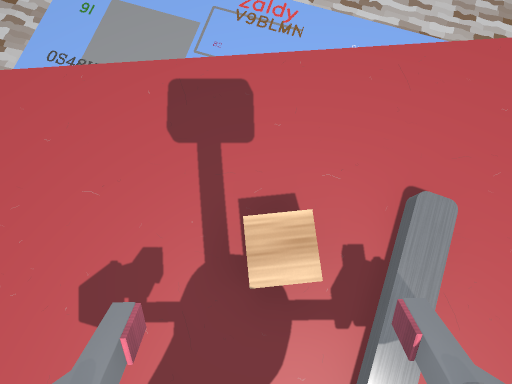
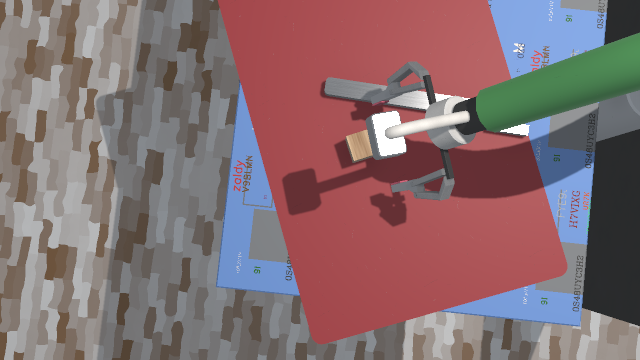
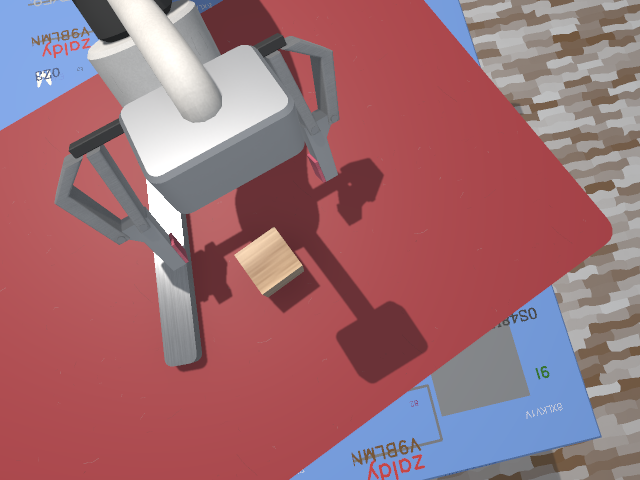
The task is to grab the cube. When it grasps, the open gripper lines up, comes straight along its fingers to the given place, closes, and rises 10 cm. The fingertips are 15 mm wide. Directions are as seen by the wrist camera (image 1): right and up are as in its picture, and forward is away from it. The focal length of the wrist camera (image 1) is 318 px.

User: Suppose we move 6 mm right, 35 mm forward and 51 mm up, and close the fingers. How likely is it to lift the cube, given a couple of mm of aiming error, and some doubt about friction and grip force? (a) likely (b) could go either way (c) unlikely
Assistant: b

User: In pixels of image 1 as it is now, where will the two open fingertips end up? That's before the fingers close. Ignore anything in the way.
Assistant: (177, 195) and (375, 192)

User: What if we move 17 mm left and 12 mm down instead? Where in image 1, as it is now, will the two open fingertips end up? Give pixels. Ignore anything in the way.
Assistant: (103, 342) and (353, 338)

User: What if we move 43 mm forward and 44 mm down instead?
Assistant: (170, 363) and (360, 360)

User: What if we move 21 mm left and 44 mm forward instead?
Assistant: (135, 284) and (323, 282)

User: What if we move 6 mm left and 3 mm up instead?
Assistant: (129, 308) and (379, 305)

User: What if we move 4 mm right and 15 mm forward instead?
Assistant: (164, 302) and (389, 299)
